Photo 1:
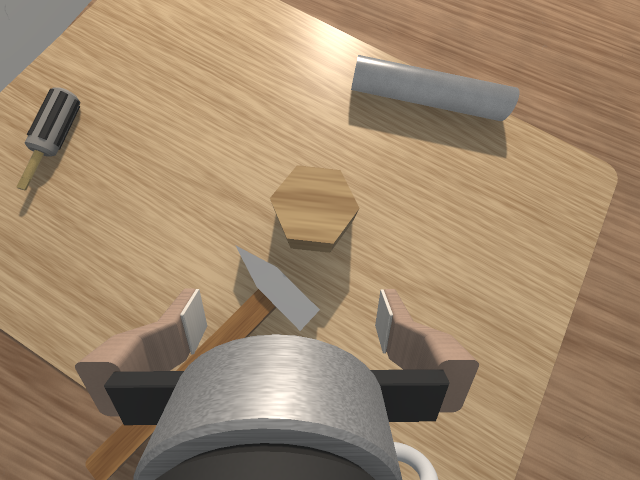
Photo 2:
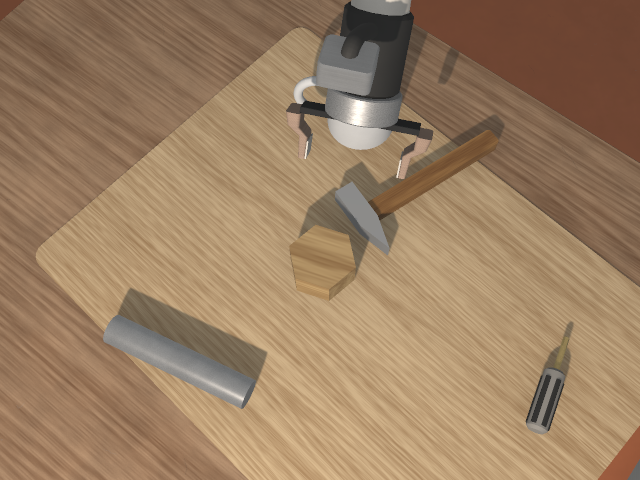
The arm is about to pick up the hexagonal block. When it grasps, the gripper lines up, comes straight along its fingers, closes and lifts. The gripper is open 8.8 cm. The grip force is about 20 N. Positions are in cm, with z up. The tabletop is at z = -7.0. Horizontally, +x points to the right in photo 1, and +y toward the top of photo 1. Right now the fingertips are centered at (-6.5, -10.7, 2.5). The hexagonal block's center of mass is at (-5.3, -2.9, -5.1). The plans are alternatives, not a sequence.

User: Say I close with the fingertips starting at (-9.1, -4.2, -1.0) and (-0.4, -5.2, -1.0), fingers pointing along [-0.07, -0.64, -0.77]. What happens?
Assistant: The fingers miss it, and close on air.

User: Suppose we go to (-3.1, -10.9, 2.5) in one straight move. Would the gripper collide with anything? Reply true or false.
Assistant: false

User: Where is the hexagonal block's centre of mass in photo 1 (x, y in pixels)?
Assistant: (314, 211)

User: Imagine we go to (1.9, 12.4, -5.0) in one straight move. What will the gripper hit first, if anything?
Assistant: The solid steel rod

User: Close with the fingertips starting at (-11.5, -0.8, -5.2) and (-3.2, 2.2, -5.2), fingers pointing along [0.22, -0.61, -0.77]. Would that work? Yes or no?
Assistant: No

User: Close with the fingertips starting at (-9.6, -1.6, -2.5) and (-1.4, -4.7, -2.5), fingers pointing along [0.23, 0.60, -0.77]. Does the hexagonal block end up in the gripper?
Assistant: No.

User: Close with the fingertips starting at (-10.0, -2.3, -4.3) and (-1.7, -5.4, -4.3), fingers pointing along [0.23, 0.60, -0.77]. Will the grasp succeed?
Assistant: Yes

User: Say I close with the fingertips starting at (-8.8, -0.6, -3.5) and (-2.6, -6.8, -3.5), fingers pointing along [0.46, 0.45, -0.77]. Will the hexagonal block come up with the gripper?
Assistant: Yes

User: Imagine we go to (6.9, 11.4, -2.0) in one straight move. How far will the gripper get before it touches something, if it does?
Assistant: All the way

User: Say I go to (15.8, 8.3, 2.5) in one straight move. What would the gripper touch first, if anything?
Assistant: Nothing
